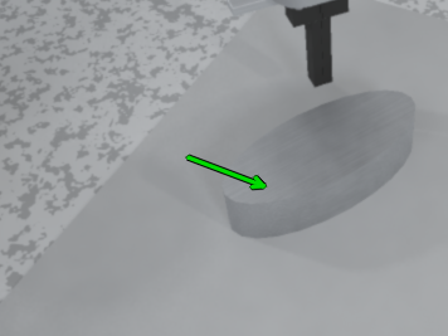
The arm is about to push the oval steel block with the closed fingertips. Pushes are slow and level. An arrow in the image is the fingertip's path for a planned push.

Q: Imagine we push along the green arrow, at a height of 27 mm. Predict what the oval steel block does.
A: It slides, and turns counterclockwise by about 20° (seen from above).
